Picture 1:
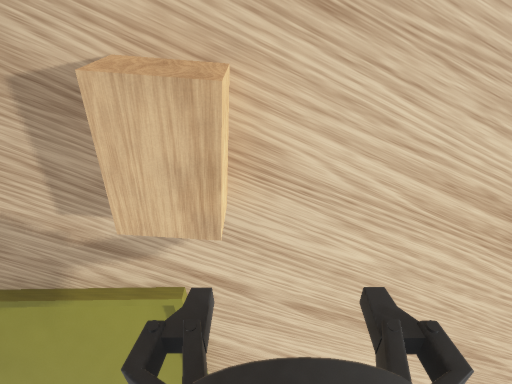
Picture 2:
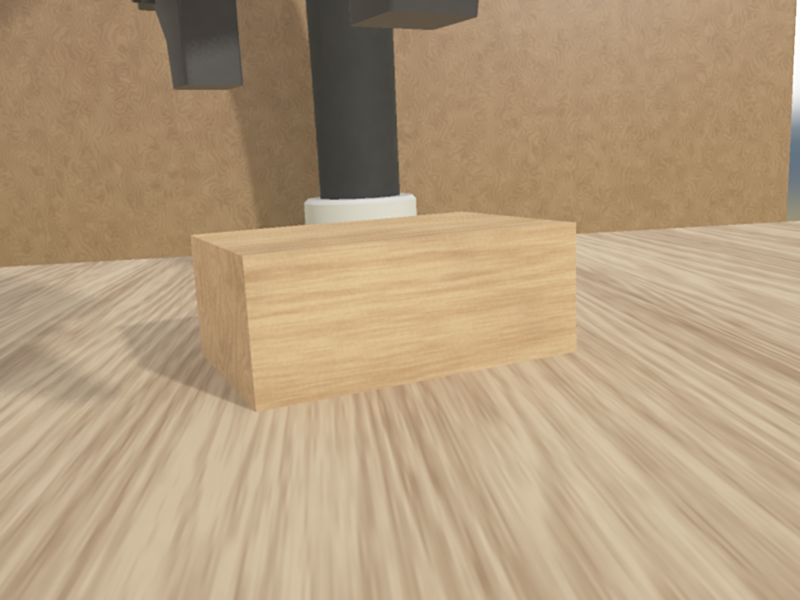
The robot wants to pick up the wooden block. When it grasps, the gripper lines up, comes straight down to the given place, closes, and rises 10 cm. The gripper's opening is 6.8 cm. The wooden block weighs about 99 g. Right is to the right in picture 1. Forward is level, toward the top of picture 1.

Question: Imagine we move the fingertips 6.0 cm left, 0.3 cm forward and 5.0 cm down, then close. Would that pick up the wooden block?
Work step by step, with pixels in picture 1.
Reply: Open fingertips: [123, 219] and [236, 218]
Their height above the table: 1.8 cm
Way in: clear.
The fingers overlap it by 1.6 cm from their tips.
Width at the pads: 5.6 cm
Once gripped, the pads press on it head-on.
Weight: about 99 g
Center of mass: [170, 154], 4.2 cm horizontally from the middle of where it's gripped
The pads can hold that.
Answer: Yes.
